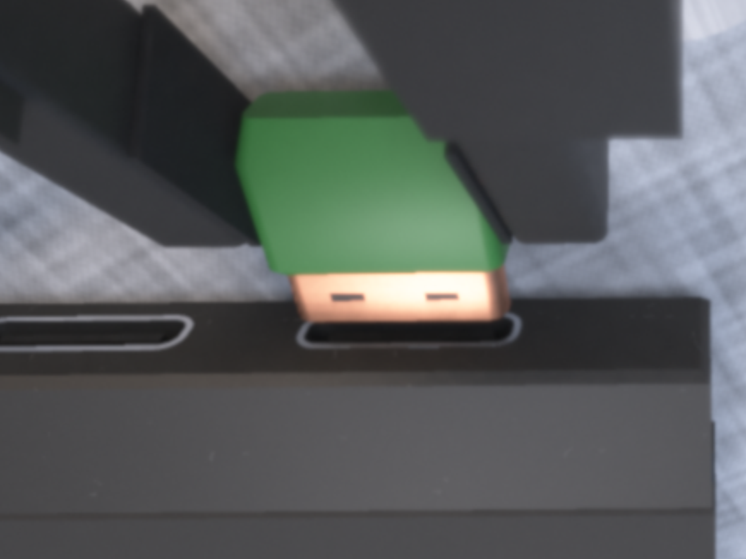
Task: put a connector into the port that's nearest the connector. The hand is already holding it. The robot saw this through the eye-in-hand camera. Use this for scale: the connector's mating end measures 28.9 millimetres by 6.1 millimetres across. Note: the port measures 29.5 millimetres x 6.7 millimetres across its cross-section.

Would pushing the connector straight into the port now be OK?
Yes. It's lined up and straight, so push it straight in.

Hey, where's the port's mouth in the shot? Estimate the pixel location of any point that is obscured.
(409, 330)

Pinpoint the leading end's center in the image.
(406, 309)

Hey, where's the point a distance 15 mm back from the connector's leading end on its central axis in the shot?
(383, 213)

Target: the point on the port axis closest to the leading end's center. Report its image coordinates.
(405, 309)

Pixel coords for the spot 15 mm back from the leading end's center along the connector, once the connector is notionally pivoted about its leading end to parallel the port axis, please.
(383, 212)

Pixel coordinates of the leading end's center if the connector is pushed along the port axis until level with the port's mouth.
(410, 329)

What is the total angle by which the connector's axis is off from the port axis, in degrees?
1
